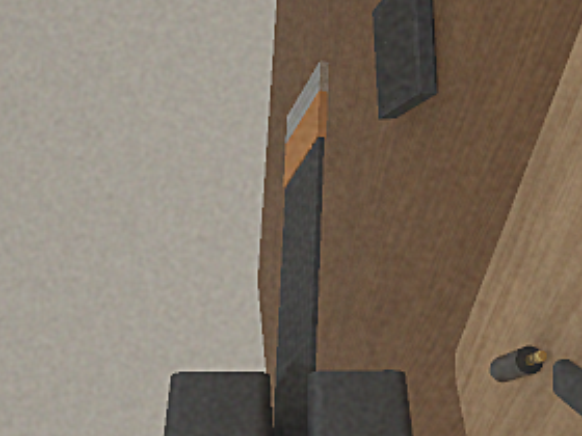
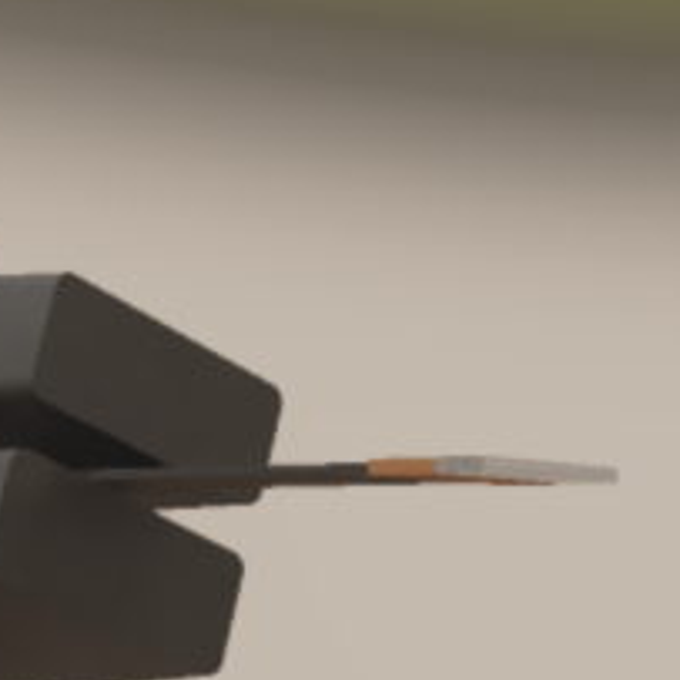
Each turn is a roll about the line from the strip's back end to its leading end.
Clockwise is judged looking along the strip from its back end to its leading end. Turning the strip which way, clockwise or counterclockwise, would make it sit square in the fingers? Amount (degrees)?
Counterclockwise, 17.3°

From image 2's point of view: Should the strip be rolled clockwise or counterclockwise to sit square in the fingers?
Clockwise

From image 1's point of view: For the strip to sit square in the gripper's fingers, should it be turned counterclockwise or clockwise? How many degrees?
Counterclockwise, 17.3°

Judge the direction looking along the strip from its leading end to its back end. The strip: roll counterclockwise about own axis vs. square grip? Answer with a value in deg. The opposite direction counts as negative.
17.3
